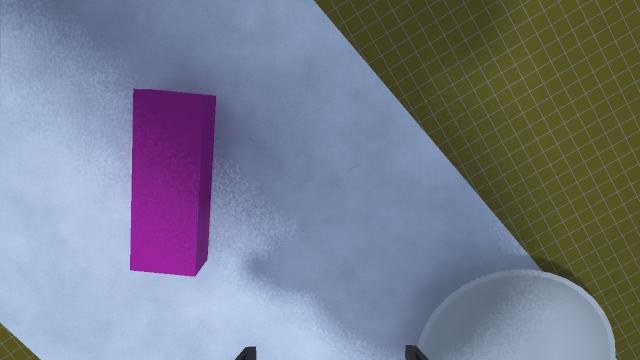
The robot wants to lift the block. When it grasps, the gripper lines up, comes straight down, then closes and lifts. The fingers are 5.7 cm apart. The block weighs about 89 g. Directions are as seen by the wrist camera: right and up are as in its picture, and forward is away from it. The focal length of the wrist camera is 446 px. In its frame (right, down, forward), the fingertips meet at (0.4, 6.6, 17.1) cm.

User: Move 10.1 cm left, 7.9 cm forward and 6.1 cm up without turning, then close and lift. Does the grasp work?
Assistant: No
